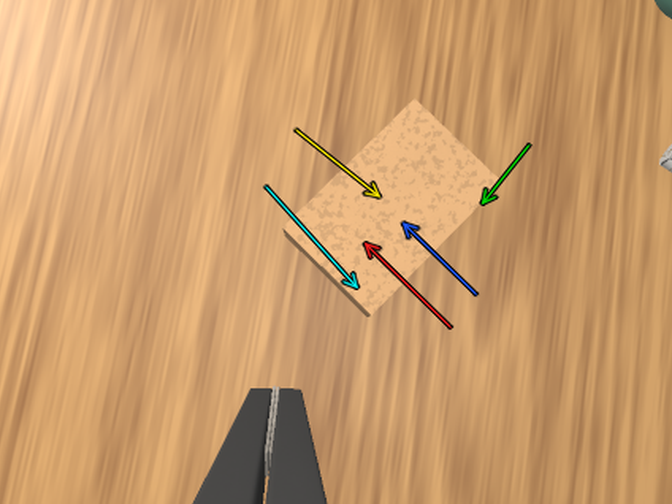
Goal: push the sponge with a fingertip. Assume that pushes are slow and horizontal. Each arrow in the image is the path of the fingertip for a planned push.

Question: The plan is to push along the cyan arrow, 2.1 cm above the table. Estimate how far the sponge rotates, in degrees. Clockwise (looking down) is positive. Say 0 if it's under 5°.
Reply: -43
